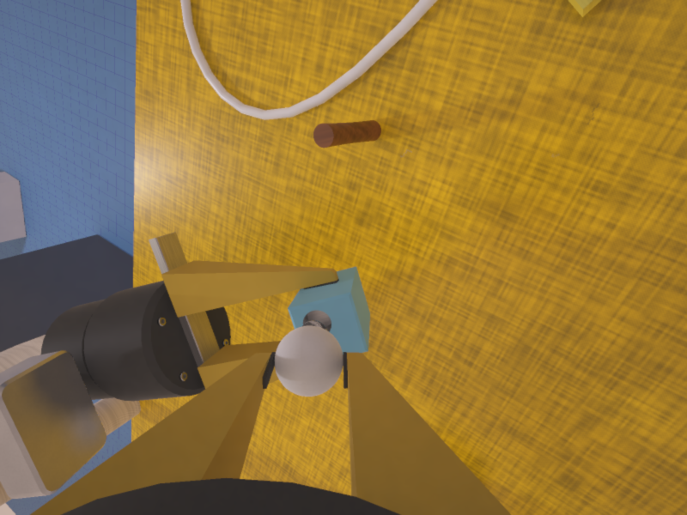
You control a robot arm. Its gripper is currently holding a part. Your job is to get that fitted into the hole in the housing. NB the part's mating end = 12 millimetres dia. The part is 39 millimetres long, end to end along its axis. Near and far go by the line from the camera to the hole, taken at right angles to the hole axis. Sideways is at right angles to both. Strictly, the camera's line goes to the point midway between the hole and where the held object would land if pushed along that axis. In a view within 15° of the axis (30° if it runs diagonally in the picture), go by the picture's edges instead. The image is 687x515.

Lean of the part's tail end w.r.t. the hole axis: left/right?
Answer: Right
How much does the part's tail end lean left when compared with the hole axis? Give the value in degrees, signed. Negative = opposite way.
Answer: -4.6
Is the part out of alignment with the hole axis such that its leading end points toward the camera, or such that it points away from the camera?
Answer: Away
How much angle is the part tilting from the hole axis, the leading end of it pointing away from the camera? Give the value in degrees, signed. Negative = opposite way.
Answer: +3.3
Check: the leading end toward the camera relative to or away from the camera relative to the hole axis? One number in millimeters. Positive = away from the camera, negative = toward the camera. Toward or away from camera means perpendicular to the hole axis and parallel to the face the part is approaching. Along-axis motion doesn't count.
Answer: -0.1
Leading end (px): (313, 332)
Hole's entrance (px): (317, 324)
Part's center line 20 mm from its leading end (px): (310, 352)
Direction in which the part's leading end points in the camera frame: [-0.01, -0.19, 0.98]
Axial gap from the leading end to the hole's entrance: 10.5 mm
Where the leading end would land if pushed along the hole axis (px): (317, 323)
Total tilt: 5.6 degrees
